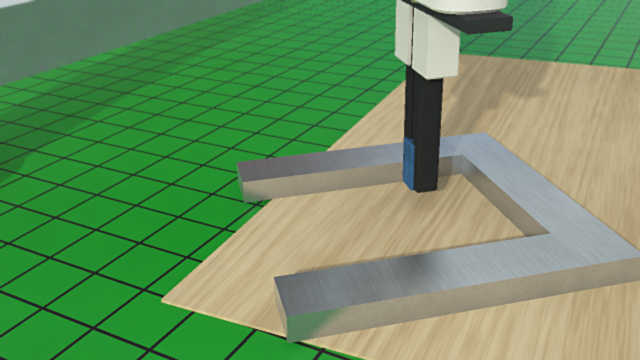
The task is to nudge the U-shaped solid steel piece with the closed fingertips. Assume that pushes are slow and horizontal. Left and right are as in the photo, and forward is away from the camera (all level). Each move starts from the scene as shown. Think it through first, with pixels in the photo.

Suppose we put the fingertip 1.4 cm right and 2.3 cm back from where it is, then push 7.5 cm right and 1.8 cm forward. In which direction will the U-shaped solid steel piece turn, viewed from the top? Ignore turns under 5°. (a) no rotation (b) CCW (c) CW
Center of mass: (437, 208)
Path: (451, 203) to (581, 184)
The line of the push goes through the center of mass.
That leaves almost no lever to turn it.
Answer: a

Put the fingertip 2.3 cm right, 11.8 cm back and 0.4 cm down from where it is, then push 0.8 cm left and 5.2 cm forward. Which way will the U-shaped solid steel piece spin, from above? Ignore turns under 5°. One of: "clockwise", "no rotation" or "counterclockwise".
Center of mass: (437, 208)
Path: (515, 319) to (469, 252)
Looking along the push, its line passes 0.2 cm right of the center of mass.
That leaves almost no lever to turn it.
Answer: no rotation

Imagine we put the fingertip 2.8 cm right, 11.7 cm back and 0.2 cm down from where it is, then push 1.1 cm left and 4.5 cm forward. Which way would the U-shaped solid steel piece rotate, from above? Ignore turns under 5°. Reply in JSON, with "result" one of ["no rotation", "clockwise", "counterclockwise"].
Center of mass: (437, 208)
Path: (527, 314) to (476, 255)
The line of the push goes through the center of mass.
That leaves almost no lever to turn it.
Answer: {"result": "no rotation"}
